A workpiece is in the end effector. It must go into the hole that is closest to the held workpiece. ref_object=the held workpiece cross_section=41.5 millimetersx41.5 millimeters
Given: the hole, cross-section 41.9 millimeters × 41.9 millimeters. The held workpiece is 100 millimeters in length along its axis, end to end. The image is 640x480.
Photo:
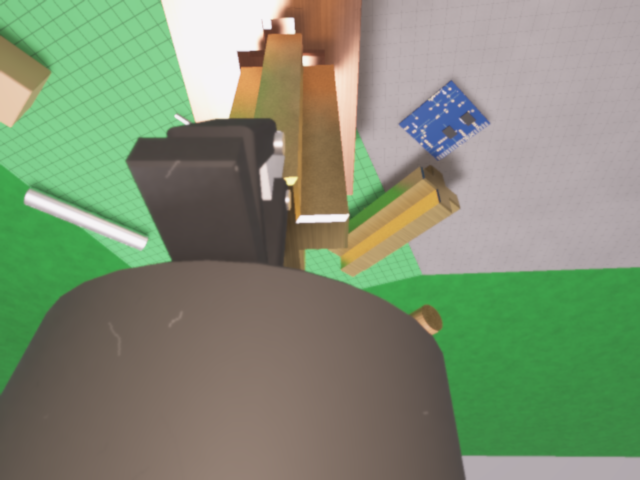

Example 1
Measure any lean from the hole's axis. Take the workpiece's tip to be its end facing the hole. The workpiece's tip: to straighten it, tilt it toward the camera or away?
Toward, by 2°.
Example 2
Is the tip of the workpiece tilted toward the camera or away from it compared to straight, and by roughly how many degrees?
Away from the camera, 2°
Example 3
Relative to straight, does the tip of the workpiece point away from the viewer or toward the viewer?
away
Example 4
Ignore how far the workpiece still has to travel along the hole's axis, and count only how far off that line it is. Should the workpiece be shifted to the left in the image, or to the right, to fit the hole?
It should be shifted to the left.
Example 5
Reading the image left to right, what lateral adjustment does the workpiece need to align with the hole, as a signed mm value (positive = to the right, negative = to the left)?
-4.7 mm
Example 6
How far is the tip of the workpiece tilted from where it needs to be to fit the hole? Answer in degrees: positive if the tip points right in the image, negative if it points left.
-3°
